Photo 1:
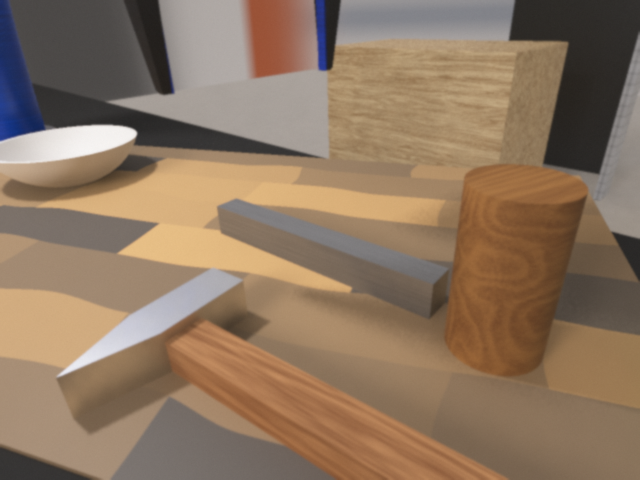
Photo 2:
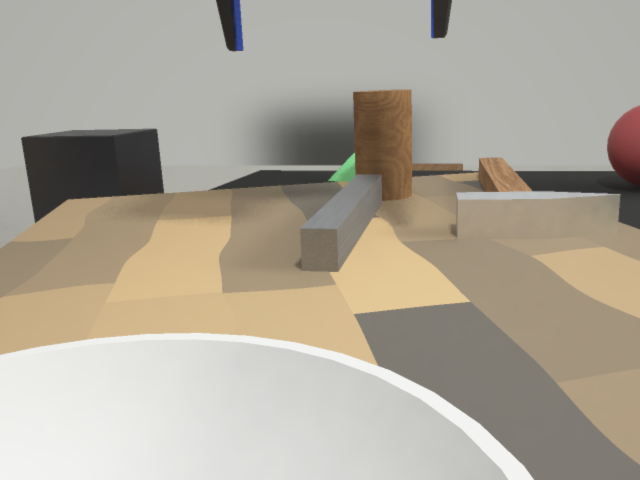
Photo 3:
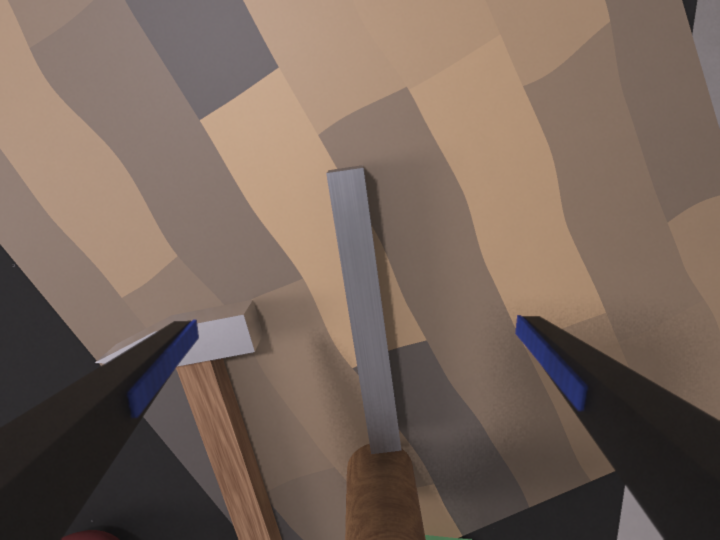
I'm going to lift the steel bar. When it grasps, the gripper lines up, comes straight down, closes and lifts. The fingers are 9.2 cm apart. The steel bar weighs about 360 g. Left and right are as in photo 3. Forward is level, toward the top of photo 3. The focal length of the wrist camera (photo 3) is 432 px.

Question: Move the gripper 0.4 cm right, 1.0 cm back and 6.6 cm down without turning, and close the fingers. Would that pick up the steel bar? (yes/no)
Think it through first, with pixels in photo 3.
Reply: Open fingertips: [261, 286] and [468, 283]
Their height above the table: 3.0 cm
Way in: clear.
Between the pads: nothing. They close 1.1 cm short of it.
Answer: no

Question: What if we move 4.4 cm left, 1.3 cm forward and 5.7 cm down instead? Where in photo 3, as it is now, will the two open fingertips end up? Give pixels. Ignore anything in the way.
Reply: [135, 240] and [362, 237]

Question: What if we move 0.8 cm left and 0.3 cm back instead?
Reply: [171, 338] and [487, 333]

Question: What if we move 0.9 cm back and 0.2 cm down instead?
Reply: [204, 352] and [510, 348]

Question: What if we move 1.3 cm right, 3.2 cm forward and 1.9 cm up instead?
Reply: [210, 231] and [617, 226]
